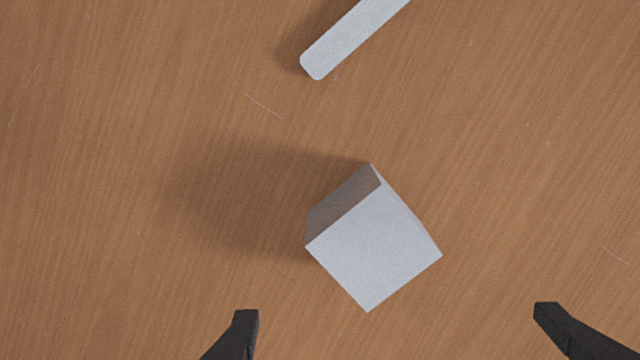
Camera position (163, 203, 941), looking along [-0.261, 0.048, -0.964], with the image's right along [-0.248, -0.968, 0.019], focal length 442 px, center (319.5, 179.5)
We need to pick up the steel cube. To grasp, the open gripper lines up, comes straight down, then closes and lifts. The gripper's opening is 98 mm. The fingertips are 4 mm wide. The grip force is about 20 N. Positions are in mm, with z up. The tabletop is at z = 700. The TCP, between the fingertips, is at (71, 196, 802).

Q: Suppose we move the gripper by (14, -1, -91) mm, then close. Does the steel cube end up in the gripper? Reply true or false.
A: false
